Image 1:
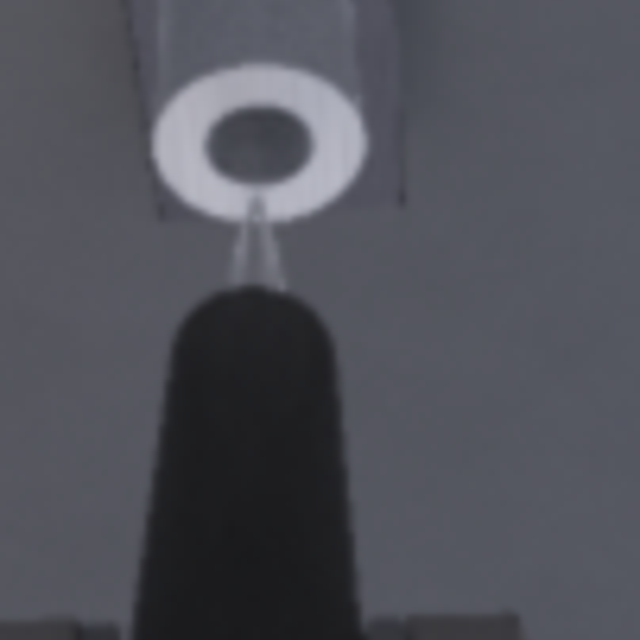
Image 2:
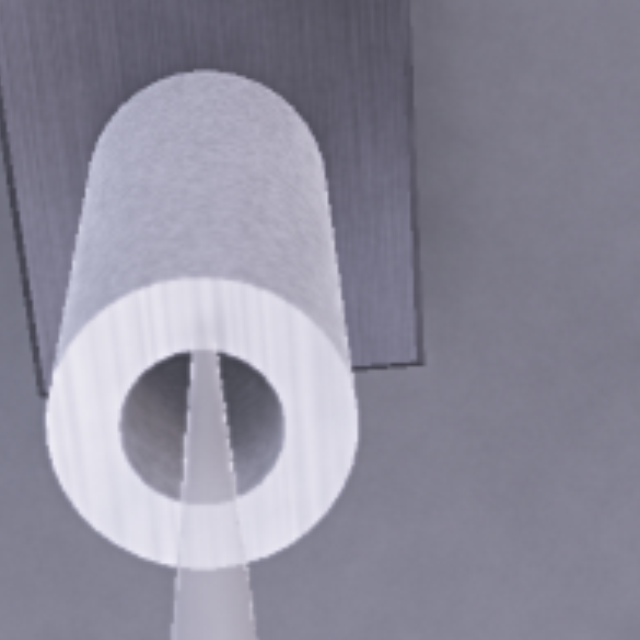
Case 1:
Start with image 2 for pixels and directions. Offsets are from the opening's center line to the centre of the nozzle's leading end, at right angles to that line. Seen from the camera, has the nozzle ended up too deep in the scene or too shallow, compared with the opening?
Too shallow

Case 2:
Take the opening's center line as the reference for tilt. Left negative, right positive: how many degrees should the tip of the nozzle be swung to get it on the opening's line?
2.4°

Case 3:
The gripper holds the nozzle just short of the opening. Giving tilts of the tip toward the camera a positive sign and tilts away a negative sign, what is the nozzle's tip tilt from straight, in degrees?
+26.2°

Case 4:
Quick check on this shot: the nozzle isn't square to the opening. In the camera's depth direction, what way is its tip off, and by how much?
Toward the camera, 26.2°
